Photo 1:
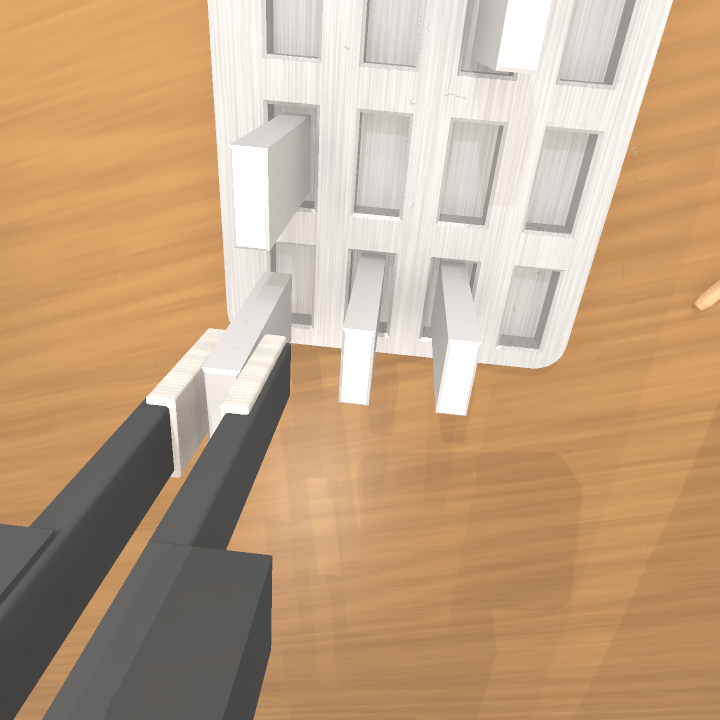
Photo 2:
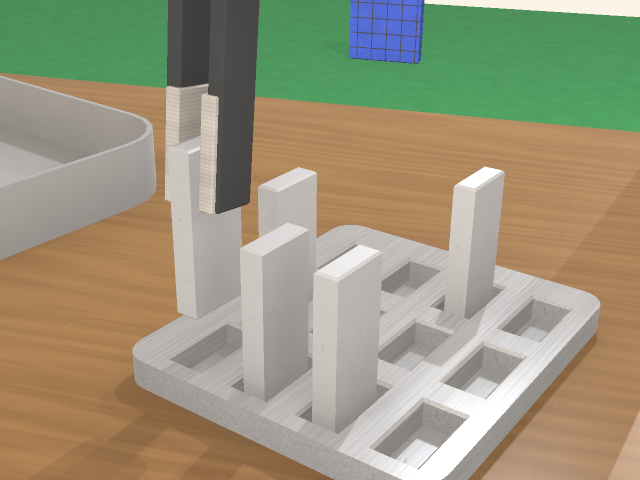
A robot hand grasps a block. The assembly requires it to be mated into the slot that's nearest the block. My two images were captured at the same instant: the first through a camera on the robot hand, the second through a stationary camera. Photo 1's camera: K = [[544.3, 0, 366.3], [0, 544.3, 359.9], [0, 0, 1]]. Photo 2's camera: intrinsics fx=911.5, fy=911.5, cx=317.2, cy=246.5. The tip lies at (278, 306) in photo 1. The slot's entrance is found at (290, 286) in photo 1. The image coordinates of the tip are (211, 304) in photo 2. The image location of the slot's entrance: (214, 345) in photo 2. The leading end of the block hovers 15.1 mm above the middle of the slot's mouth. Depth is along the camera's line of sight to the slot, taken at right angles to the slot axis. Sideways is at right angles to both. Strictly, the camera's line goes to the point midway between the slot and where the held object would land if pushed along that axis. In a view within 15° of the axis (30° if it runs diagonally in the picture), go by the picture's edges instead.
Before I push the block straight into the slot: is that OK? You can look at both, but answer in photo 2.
Yes. It's lined up and straight, so push it straight in.
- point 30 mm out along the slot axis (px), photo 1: (269, 329)
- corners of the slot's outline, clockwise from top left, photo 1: (269, 243), (312, 248), (310, 326), (270, 322)
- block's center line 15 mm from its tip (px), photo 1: (267, 328)
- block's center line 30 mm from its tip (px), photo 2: (207, 218)
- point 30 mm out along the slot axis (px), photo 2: (210, 263)
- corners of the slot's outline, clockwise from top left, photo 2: (168, 356), (226, 321), (257, 333), (201, 371)
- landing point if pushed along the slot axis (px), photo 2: (213, 344)
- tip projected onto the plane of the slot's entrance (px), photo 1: (288, 286)
